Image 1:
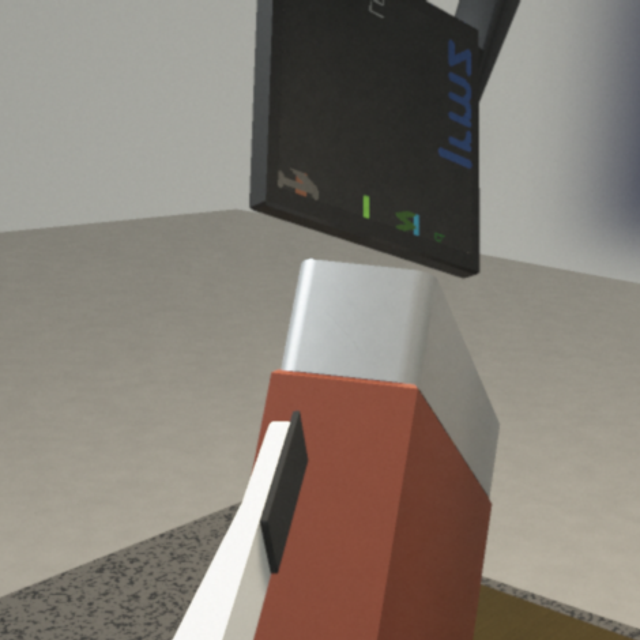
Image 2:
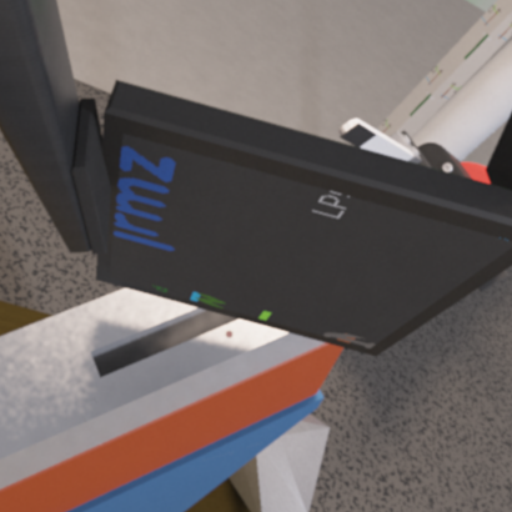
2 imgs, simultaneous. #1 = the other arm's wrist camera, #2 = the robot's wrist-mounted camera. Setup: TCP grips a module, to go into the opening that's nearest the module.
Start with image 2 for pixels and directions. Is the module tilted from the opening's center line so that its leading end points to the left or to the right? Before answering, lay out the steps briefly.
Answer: Leading end at (238, 307)
50 mm back along its center line: (293, 220)
If it were straight, that would be at (264, 191)
The difference has a component of 33.3 px to the right
At about 5.59 px/mm, that's 33.3 / 5.59 = 6.0 mm
Its back end leans asin(6.0 / 50) = 7° that way, so its leading end points to the left
=> Left
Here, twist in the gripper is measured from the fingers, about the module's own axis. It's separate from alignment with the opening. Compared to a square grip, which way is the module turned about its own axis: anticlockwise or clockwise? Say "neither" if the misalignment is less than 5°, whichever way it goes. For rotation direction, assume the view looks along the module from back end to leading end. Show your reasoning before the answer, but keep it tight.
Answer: Across its leading end, its midline runs from (102, 269) to (373, 343)
Square in the fingers, that would run from (96, 305) to (372, 308)
So it's rolled about 15° clockwise
=> Clockwise
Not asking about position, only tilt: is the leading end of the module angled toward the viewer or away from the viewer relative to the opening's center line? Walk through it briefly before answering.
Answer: Leading end at (238, 307)
50 mm back along its center line: (293, 220)
If it were straight, that would be at (264, 191)
The difference has a component of 21.0 px toward the viewer
At about 4.62 px/mm, that's 21.0 / 4.62 = 4.5 mm
Its back end leans asin(4.5 / 50) = 5° that way, so its leading end points away from the viewer
=> Away
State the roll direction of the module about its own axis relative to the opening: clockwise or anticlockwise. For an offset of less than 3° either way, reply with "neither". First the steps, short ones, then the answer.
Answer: Across its leading end, its midline runs from (102, 269) to (373, 343)
Matched to the opening, that would run from (105, 360) to (355, 260)
So it's rolled about 37° clockwise
=> Clockwise
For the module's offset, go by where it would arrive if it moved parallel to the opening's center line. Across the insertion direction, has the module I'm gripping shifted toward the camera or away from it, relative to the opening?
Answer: It has shifted toward the camera.
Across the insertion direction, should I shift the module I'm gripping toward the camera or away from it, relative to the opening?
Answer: I should shift it away from the camera.
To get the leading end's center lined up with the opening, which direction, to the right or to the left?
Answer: Left
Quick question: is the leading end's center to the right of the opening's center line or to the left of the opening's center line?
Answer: Right
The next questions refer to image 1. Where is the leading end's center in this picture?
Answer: (374, 245)
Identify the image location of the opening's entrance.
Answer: (392, 325)
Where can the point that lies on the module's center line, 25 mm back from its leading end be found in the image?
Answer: (375, 151)
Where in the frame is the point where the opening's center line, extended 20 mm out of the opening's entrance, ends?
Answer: (405, 248)
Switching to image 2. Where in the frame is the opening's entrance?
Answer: (218, 313)
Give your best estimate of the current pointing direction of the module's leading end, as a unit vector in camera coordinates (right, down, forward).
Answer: [-0.15, 0.47, 0.87]
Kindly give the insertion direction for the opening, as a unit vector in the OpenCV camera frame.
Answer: [-0.05, 0.58, 0.82]
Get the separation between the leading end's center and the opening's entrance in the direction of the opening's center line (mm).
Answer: 20.1
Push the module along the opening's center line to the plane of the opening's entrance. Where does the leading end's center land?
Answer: (231, 339)
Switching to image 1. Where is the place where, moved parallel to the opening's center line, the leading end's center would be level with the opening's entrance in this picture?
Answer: (360, 321)
